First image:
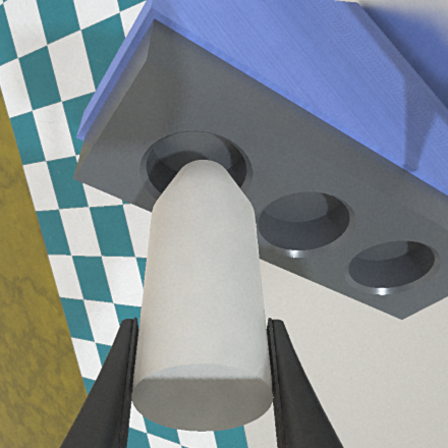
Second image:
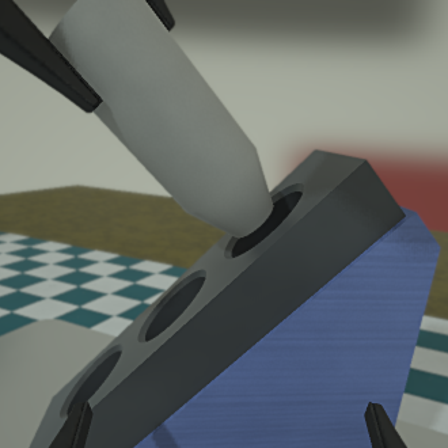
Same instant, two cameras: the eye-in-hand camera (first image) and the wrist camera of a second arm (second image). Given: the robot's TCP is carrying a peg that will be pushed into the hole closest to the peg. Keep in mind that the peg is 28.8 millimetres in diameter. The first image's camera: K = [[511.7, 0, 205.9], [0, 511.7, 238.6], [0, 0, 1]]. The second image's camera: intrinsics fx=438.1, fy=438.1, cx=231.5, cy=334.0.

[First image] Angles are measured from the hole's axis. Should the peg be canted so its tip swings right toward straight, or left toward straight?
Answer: Right
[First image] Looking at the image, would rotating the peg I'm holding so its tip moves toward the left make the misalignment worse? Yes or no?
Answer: Yes
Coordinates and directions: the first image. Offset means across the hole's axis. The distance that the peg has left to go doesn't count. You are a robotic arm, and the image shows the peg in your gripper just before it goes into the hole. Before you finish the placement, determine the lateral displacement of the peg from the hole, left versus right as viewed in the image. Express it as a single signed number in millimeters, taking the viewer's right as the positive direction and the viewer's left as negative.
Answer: +2.3 mm
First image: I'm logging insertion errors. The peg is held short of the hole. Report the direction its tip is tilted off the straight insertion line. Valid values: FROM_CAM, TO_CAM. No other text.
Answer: FROM_CAM
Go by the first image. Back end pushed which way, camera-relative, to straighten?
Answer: Away from the camera.
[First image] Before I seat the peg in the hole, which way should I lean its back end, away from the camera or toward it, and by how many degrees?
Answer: Away from the camera, by 6.1 degrees.
